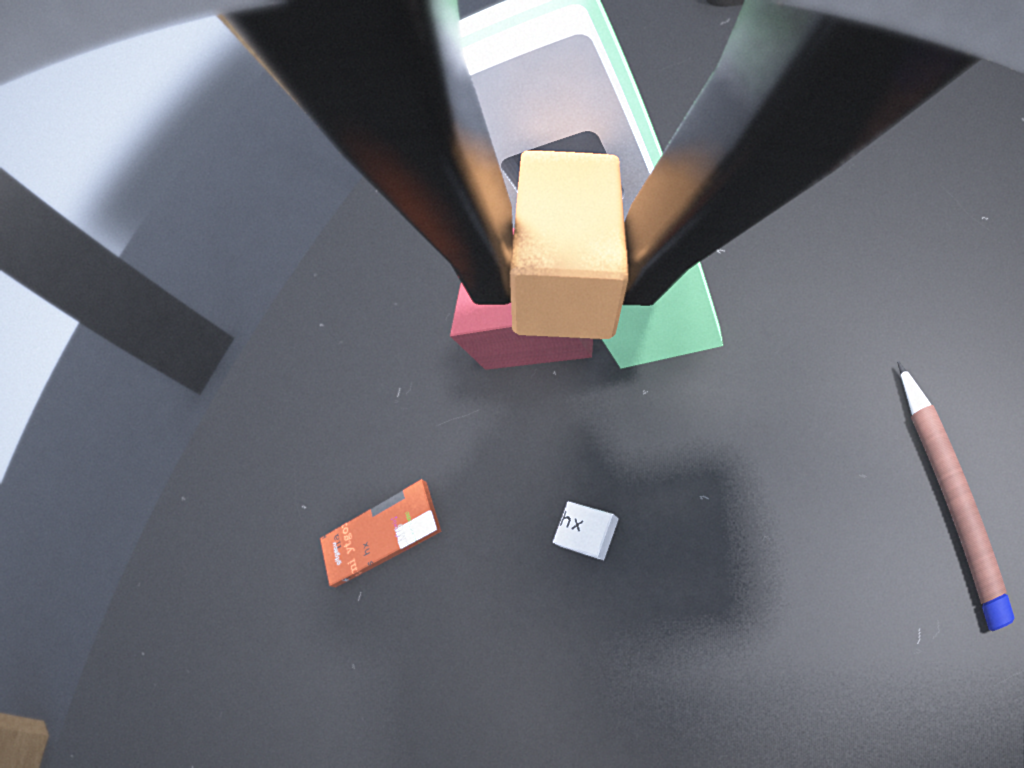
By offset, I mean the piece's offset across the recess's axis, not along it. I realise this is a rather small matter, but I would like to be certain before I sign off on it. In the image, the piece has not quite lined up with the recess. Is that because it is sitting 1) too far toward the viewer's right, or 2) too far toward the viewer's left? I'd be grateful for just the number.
1
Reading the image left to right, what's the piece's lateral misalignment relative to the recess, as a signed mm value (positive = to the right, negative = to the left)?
+1 mm
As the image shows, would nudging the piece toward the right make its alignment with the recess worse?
Yes
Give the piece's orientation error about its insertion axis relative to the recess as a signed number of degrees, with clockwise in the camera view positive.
25°
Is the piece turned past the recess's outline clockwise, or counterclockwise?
clockwise
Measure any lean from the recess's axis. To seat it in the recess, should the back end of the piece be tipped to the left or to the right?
right
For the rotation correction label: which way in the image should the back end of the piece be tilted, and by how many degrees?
Right, 3°
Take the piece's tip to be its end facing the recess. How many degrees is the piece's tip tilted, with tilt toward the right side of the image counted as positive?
3°
